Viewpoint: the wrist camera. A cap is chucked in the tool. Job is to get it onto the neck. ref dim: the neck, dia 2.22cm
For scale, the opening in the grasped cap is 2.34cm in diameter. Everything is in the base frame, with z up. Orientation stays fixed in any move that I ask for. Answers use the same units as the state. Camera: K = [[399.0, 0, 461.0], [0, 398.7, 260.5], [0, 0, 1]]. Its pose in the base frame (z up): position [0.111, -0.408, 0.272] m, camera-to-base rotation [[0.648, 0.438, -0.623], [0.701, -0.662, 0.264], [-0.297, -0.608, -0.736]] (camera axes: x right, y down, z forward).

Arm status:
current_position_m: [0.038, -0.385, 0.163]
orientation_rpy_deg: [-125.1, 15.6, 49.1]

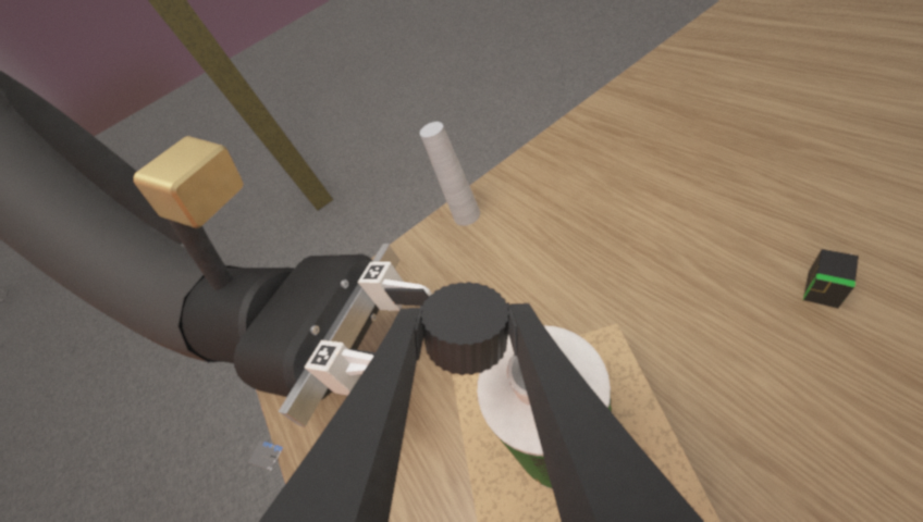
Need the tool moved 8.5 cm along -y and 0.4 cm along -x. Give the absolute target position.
[0.034, -0.470, 0.163]
